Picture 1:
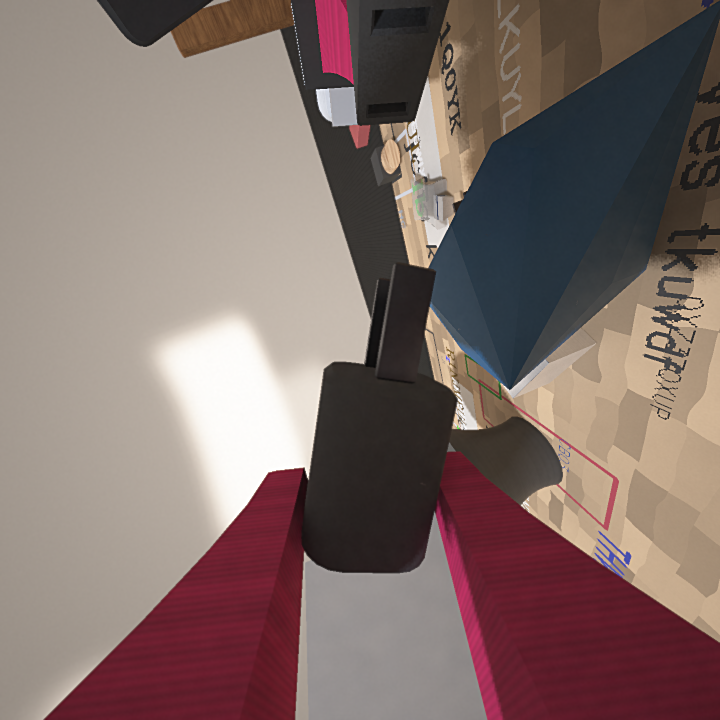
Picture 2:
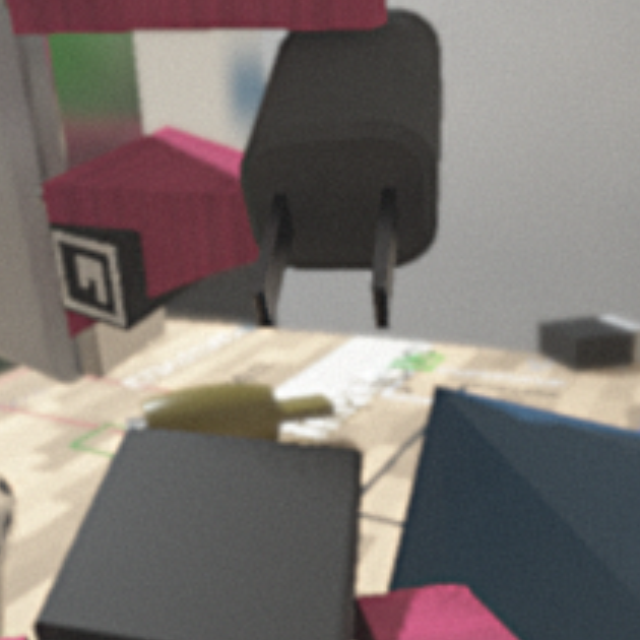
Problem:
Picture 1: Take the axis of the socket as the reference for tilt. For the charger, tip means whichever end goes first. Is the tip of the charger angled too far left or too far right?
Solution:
Too far right
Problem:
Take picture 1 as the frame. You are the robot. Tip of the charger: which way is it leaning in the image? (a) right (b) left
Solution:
a
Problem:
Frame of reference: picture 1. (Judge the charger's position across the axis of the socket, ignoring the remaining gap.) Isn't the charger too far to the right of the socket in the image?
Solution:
No
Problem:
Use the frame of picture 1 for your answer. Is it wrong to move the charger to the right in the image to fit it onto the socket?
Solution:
No
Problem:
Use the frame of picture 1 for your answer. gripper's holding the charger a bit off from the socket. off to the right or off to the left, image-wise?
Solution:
to the left
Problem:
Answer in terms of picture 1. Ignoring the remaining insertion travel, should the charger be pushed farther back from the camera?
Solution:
No.
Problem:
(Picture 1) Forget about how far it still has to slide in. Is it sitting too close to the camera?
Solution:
No
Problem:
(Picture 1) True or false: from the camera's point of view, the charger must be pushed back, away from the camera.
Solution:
False
